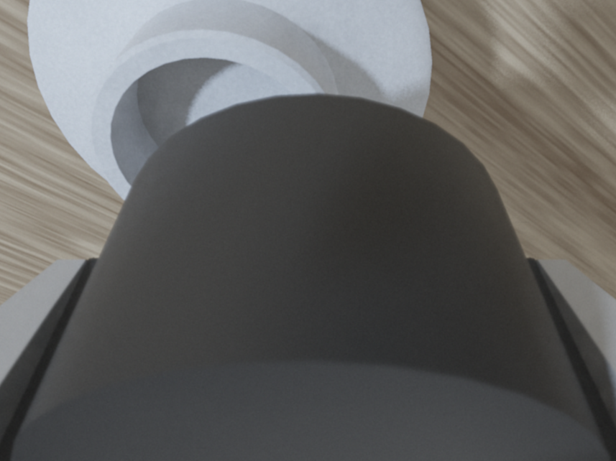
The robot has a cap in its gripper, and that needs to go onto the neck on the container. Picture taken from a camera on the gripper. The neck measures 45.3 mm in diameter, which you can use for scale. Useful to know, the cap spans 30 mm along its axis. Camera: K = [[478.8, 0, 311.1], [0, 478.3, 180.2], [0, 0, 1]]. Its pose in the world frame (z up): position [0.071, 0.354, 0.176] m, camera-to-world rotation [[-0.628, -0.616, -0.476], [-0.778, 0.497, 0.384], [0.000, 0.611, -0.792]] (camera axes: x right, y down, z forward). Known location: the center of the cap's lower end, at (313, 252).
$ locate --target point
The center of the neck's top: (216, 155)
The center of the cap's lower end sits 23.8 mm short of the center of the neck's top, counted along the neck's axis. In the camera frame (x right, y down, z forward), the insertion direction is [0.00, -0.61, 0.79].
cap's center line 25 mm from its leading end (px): (310, 441)
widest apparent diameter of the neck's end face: 250 px
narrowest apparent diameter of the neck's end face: 198 px
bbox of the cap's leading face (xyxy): [125, 92, 502, 349]
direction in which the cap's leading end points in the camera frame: [0.02, -0.65, 0.76]
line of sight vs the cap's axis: 49.2°
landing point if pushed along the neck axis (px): (313, 156)
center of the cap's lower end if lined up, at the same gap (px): (190, 251)
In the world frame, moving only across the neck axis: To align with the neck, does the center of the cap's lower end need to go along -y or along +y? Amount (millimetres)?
+y, 13 mm
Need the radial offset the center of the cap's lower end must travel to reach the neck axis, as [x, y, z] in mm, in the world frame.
[11.0, 13.3, 0.0]
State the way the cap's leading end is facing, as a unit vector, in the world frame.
[0.03, -0.04, -1.00]
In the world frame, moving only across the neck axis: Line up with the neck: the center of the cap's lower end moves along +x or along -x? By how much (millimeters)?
+x, 11 mm
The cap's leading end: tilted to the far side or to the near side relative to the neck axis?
near side
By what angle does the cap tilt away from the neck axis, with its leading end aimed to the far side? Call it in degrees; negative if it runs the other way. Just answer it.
-3.1
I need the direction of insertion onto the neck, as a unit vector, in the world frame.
[0.00, 0.00, -1.00]
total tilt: 3.1°
